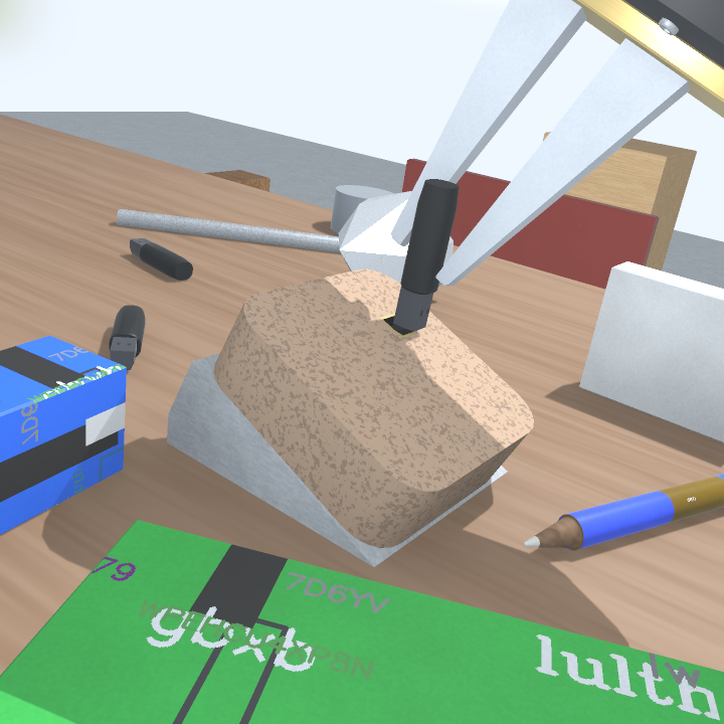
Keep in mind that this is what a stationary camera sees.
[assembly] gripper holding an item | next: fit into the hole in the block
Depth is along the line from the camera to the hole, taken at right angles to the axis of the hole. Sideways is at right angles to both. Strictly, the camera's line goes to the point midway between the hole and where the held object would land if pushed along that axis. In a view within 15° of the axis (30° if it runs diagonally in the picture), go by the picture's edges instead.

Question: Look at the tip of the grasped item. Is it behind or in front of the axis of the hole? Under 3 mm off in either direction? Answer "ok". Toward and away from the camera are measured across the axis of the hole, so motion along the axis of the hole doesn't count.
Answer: ok

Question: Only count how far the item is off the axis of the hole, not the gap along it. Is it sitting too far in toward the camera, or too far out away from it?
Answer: Too far out away from it

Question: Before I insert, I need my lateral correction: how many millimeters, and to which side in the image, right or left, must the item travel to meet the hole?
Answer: 2.7 mm, left

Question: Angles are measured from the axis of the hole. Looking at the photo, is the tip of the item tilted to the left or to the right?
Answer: To the right.

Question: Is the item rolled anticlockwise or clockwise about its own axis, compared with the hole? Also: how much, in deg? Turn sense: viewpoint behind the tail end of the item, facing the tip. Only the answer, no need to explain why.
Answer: 2° anticlockwise

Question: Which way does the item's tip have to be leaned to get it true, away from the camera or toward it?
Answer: Away

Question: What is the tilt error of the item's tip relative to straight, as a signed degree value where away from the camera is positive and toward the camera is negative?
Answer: -7°
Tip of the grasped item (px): (410, 325)
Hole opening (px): (399, 325)
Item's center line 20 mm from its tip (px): (424, 262)
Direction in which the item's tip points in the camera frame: [-0.17, 0.89, 0.42]
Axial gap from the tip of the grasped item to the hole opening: 1.3 mm
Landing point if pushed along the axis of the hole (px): (408, 328)
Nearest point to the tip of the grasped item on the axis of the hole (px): (401, 321)
